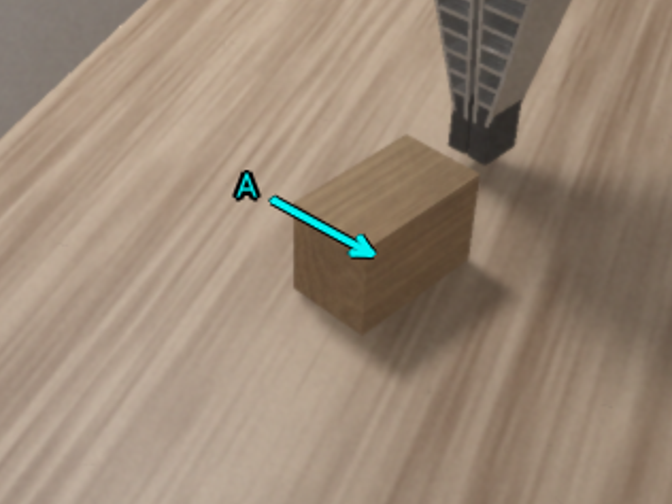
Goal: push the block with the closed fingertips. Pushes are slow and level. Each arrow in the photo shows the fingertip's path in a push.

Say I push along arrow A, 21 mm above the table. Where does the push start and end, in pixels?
From (273, 200) to (371, 253)

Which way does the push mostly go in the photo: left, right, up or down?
right

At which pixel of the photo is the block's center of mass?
(384, 232)

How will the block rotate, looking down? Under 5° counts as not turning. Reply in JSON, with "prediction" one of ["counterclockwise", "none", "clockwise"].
{"prediction": "counterclockwise"}
